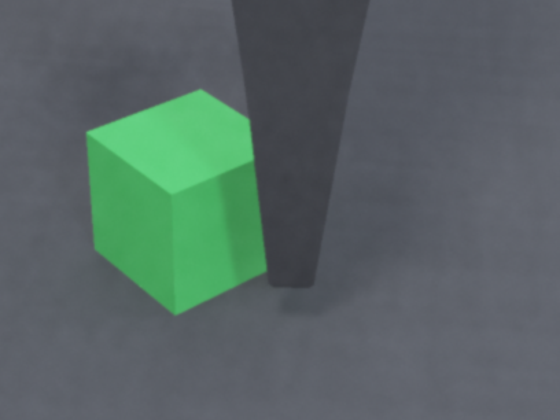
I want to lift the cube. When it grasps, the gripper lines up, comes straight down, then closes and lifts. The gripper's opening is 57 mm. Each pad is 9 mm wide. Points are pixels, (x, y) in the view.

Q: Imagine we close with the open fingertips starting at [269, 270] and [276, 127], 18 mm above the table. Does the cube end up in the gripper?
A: No
